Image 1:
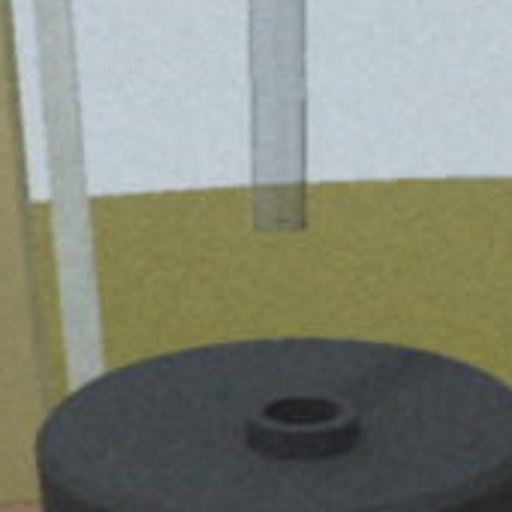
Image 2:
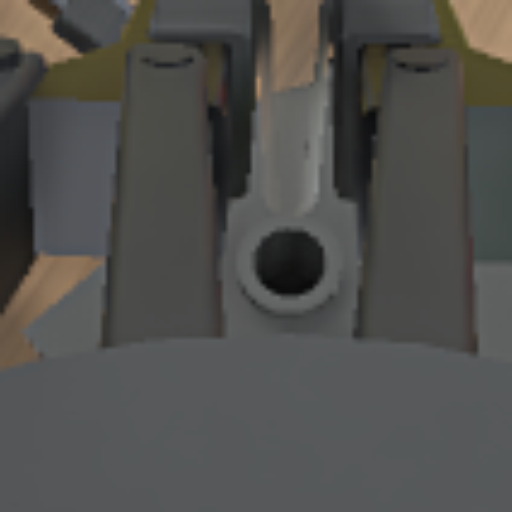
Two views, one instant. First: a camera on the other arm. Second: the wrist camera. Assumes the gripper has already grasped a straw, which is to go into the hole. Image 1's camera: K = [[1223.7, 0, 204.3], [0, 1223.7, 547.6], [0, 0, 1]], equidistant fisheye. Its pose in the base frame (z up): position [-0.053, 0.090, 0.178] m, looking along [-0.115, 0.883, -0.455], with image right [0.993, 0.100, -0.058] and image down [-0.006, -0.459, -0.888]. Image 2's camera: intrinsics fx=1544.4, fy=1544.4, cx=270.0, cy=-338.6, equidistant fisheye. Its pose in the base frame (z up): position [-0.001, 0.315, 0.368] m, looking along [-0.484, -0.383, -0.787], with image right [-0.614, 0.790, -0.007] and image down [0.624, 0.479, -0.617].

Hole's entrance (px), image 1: (302, 410)
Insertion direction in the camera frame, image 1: [0.06, 0.89, 0.46]
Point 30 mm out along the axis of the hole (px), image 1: (295, 224)
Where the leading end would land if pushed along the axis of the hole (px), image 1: (286, 414)
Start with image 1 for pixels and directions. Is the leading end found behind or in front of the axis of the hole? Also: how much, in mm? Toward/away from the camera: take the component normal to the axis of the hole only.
1.7 mm in front
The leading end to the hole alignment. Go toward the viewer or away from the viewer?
Away
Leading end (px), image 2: (290, 191)
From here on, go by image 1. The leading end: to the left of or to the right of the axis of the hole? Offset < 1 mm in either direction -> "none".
Left
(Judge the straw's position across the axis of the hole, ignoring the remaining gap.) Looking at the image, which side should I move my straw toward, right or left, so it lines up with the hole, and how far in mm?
Right, 2.4 mm
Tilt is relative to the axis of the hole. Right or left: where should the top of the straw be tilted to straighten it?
left
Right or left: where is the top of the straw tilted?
right
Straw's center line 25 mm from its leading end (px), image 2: (291, 141)
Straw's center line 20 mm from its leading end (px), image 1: (277, 93)
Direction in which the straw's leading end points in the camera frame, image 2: [0.00, 0.59, 0.81]
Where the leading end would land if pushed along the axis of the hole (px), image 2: (289, 246)
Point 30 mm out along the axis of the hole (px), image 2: (290, 209)
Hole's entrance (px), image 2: (289, 262)
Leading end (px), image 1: (279, 226)
